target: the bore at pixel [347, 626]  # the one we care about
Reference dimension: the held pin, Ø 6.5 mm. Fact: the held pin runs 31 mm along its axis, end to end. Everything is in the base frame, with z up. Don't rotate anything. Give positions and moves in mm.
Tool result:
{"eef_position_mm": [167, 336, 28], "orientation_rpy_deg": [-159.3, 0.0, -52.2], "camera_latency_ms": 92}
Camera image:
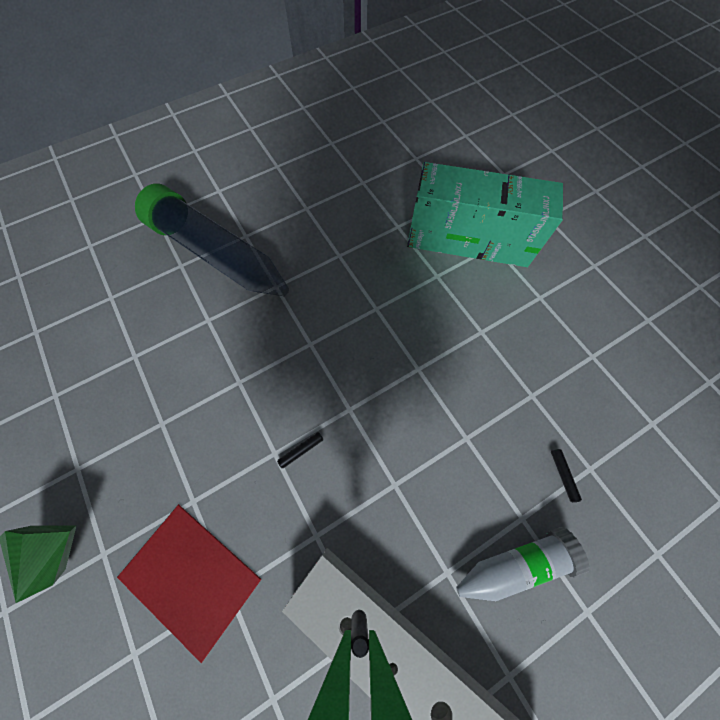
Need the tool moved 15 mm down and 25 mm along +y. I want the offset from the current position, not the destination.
[0, 25, -15]
